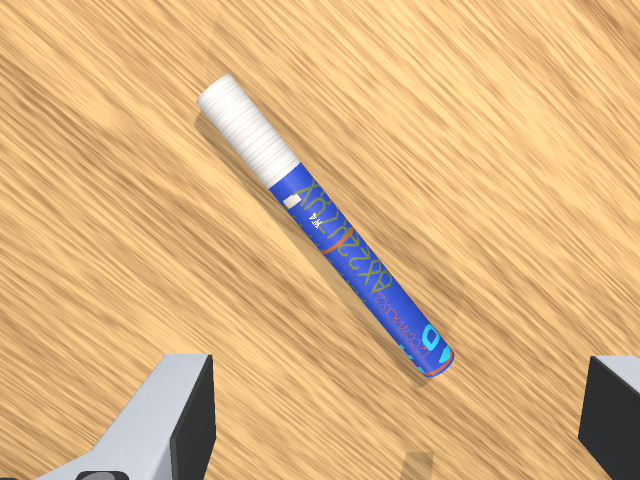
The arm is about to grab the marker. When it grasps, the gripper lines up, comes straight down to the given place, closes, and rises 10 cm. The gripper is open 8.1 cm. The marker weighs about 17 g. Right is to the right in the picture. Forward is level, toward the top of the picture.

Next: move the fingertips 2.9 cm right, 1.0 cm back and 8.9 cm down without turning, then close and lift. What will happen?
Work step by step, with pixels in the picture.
Open fingertips: (332, 296) and (531, 297)
Their height above the table: 0.7 cm
Way in: clear.
The fingers overlap it by 0.9 cm from their tips.
Width at the pads: 4.3 cm
Once gripped, the pads press on it head-on.
Weight: about 17 g
Center of mass: (333, 234), 3.3 cm horizontally from the middle of where it's gripped
The pads can hold that.
Answer: It's held firmly, and lifts cleanly.

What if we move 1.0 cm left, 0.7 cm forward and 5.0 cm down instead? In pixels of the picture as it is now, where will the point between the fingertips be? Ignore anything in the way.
(342, 291)

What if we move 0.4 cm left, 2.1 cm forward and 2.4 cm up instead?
(405, 364)

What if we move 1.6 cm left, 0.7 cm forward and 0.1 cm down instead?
(325, 368)

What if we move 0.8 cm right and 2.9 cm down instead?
(409, 339)

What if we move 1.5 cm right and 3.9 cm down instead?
(428, 325)
